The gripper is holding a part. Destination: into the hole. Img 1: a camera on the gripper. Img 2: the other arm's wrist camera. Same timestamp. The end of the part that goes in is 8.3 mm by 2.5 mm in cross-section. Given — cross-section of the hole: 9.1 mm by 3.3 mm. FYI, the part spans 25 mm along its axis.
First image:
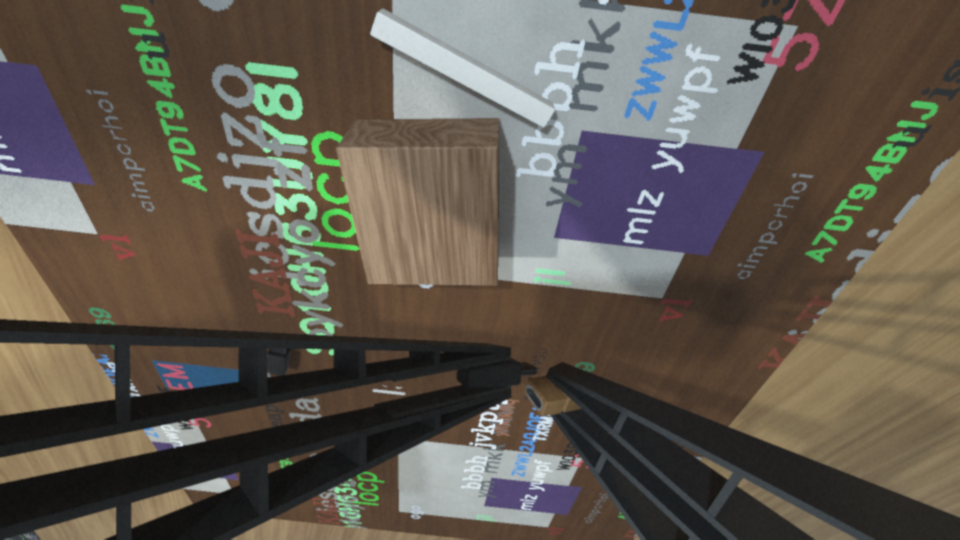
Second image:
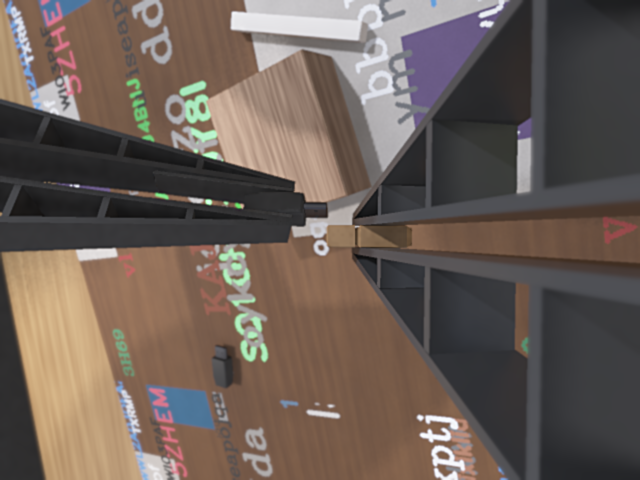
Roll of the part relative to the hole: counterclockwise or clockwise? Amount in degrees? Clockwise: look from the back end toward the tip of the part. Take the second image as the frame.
counterclockwise, 24°
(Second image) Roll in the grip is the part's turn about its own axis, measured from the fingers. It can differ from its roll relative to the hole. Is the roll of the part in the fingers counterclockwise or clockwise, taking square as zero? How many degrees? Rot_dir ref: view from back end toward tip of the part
clockwise, 5°
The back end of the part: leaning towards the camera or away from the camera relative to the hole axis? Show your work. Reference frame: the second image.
Tip at (327, 210)
20 mm back along its center line: (263, 209)
If it were straight, that would be at (262, 209)
The difference has a component of 0.4 px away from the camera
At about 0.6 px/mm, that's 0.4 / 0.6 = 0.7 mm
Its back end leans asin(0.7 / 20) = 2° that way, so its tip points towards the camera
Answer: away
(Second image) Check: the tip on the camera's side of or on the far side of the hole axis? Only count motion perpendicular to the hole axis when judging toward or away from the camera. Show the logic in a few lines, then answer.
The second image: tip at (327, 210), hole at (327, 236)
The first image: tip at (531, 368), hole at (533, 397)
Let g be the gap along the axis, d the offset away from the second image's camera, and s the offset downward in the second image
s ≈ -7.7 mm
In the second image it looks 0.0 mm out along the axis: 1.0 g - 0.04 d = 0.0
In the first image it looks -9.3 mm across the axis (down is positive): -0.76 d + 0.65 s = -9.3
Solving: g = 0.2 mm, d = 5.7 mm
Answer: far side
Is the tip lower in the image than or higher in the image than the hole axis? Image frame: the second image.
higher
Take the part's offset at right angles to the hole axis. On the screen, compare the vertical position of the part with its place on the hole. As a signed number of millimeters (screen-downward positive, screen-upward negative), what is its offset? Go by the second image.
-7.7 mm
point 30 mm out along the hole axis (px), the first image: (451, 411)
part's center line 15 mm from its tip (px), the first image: (491, 371)
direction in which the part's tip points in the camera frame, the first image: [0.90, 0.02, 0.44]
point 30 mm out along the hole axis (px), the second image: (226, 235)
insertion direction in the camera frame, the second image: [1.00, 0.01, -0.06]
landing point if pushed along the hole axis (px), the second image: (328, 210)
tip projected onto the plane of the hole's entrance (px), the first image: (531, 367)
